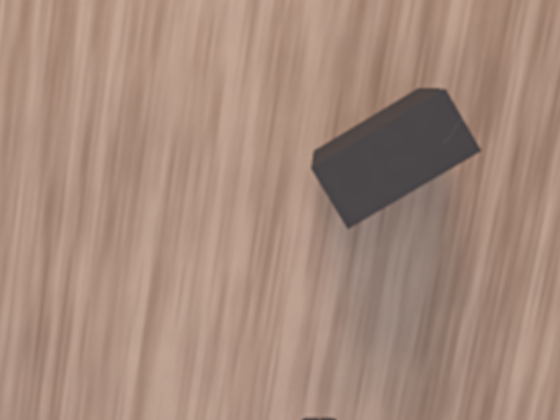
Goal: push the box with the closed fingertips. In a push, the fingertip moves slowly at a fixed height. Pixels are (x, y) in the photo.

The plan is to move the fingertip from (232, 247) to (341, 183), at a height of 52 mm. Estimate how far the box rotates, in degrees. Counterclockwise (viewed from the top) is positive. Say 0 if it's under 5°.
0
